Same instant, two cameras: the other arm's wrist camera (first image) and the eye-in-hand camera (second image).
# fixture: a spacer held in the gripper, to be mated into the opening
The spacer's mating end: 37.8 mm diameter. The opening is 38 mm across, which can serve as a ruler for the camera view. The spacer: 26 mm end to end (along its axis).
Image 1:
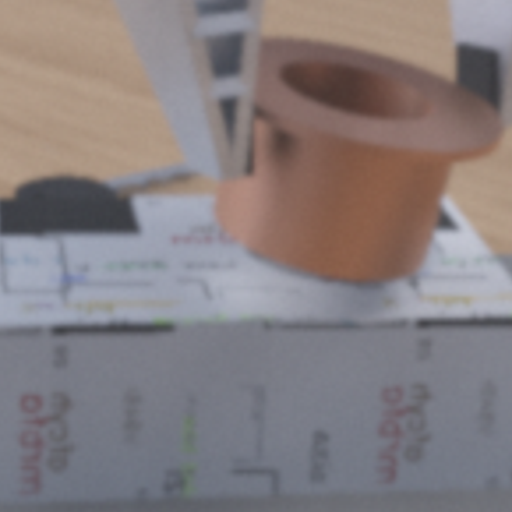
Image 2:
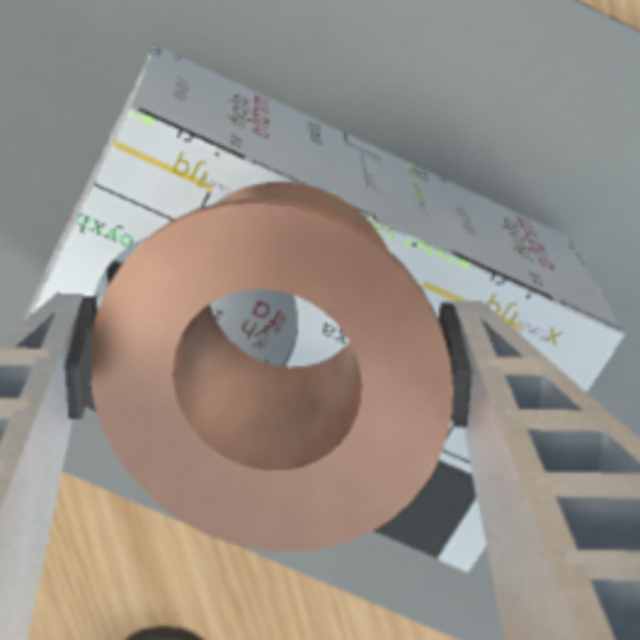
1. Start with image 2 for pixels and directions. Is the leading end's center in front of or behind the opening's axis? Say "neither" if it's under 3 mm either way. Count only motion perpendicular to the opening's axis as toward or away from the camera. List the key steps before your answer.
Image 2: leading end at [285, 290], opening at [194, 321]
Image 1: leading end at [319, 230], opening at [341, 243]
Let g be the gap along the axis, d the offset away from image 2's camera, and s the offset to the right in image 2
s ≈ 15.6 mm
In image 2 it looks -6.6 mm out along the axis: 0.58 g + 0.81 d - 0.06 s = -6.6
In image 1 it looks 1.9 mm out along the axis: 0.93 g + 0.3 d - 0.22 s = 1.9
Solving: g = 10.4 mm, d = -14.4 mm
So: in front
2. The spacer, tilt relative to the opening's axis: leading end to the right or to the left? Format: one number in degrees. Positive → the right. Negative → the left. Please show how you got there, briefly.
Leading end at [285, 290]
20 mm back along its center line: [271, 356]
If it were straight, that would be at [287, 372]
The difference has a component of 17.6 px to the left
At about 6.87 px/mm, that's 17.6 / 6.87 = 2.6 mm
Its tail end leans asin(2.6 / 20) = 7° that way, so its leading end points to the right
So: 7
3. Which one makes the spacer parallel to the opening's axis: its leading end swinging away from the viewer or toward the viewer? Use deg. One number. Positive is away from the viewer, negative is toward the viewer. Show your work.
If it were straight, the spacer would be seen about 34° from end-on
It's seen about 27° from end-on
Its tail end leans 34 - 27 = 7° toward the viewer, so its leading end points away from the viewer
So: -7
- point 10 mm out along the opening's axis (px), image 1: [344, 192]
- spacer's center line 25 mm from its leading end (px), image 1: [353, 96]
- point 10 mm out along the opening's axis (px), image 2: [189, 358]
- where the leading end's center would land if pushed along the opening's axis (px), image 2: [285, 256]
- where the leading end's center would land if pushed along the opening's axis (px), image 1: [315, 285]
